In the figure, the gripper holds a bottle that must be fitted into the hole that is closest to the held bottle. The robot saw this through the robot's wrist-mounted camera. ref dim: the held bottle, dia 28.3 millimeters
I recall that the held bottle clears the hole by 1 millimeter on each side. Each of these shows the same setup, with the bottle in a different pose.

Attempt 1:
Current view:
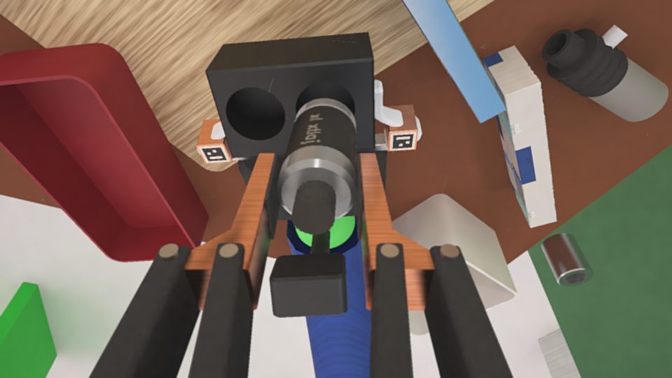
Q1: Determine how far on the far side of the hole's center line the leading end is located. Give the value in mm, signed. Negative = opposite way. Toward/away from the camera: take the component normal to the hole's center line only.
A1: -2.1
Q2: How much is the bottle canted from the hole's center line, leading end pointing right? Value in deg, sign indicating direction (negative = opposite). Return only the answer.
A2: 2
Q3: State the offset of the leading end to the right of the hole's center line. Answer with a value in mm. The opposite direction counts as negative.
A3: 0.4
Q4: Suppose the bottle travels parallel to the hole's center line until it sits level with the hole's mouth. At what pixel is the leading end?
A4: [326, 106]
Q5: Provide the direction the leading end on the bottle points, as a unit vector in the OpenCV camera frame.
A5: [0.04, -0.59, 0.80]

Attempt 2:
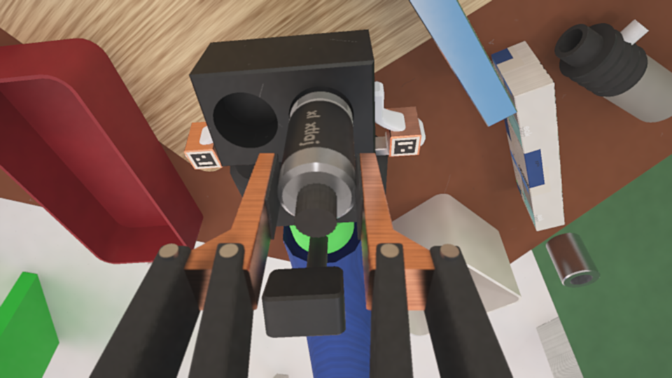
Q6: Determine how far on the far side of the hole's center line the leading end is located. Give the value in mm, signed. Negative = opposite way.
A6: -0.9
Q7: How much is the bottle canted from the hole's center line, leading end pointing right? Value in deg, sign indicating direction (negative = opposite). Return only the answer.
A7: 0
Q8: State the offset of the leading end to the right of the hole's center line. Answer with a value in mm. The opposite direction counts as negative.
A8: 0.0
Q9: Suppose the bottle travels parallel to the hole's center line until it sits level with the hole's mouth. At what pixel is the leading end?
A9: [321, 114]
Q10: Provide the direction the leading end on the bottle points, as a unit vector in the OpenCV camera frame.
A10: [0.00, -0.66, 0.75]

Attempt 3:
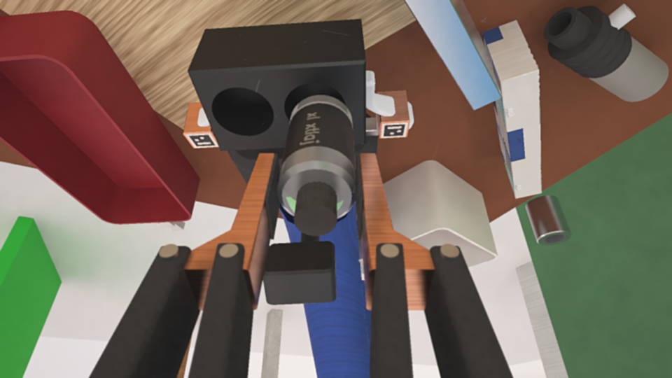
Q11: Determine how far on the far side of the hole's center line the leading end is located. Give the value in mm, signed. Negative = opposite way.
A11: -3.5
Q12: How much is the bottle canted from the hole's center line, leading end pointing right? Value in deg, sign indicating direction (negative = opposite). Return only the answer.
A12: 1
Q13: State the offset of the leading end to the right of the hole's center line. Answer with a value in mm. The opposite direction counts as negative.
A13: 3.2
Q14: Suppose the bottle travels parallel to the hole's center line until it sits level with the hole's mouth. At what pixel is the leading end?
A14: [321, 103]
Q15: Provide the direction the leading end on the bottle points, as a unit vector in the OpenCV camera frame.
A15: [0.00, -0.63, 0.78]

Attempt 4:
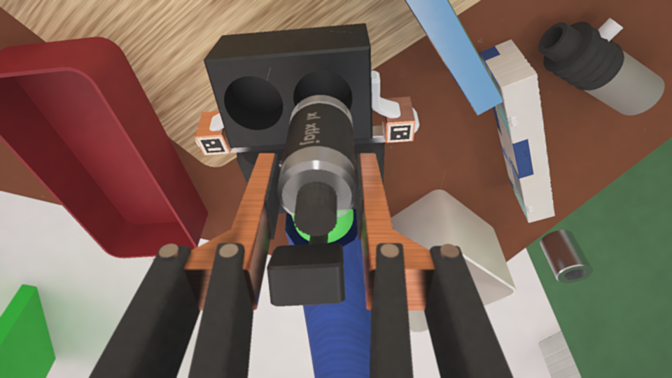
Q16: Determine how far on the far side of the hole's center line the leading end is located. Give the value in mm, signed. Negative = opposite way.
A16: 0.0
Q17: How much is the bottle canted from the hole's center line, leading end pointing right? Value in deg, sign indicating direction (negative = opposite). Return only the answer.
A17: 0
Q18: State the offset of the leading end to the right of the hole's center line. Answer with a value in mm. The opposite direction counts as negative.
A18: 0.0
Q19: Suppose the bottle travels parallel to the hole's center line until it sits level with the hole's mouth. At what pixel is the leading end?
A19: [322, 99]
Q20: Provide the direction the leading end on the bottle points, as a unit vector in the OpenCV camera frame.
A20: [0.00, -0.63, 0.78]
